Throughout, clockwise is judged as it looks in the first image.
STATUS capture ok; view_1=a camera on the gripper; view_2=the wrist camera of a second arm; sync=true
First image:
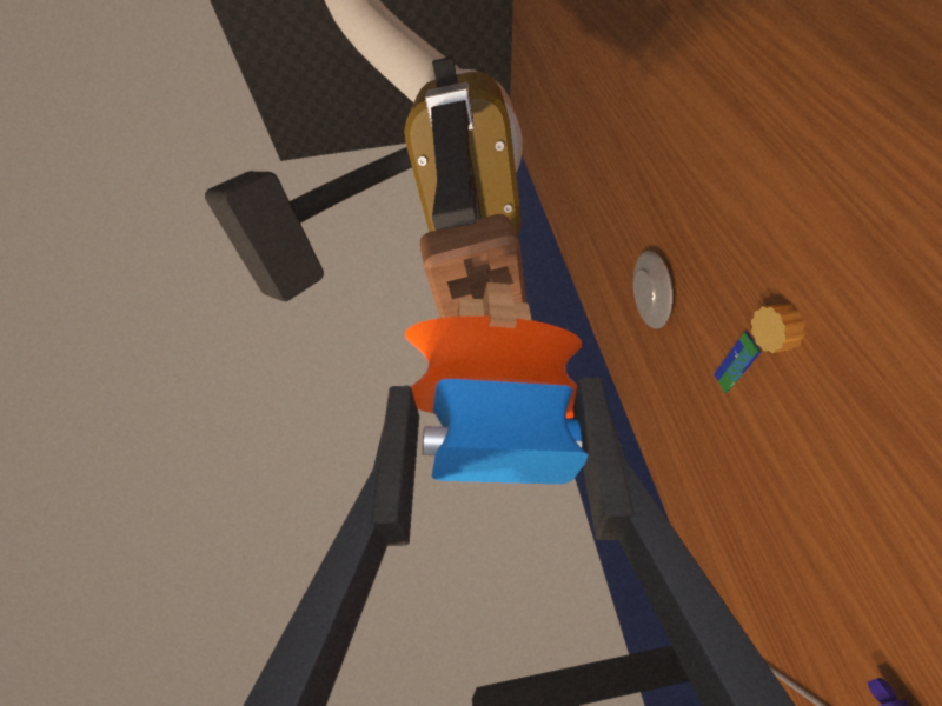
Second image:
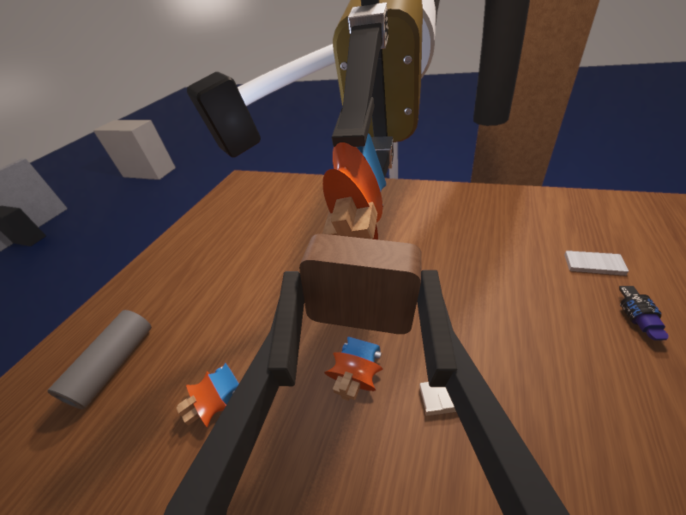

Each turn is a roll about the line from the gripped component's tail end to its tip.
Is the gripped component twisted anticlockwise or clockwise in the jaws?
clockwise
